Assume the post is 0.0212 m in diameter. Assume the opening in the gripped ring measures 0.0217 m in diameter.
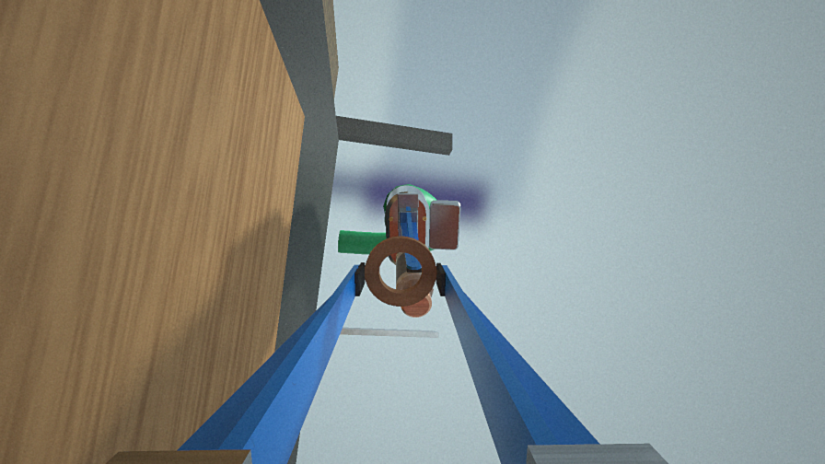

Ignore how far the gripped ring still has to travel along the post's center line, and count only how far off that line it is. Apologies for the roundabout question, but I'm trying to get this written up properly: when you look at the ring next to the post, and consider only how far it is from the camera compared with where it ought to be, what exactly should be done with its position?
Move it farther from the camera
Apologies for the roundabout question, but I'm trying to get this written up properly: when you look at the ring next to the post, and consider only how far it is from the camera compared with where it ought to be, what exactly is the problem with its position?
It's too close to the camera
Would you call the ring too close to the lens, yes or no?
Yes
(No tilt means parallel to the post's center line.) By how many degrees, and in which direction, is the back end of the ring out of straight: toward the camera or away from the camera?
6.4°, toward the camera
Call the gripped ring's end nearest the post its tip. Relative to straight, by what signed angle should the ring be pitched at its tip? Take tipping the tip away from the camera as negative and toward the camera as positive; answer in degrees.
+6.4°
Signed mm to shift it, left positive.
-7.4 mm
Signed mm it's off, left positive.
7.4 mm
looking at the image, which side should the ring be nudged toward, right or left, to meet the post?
right
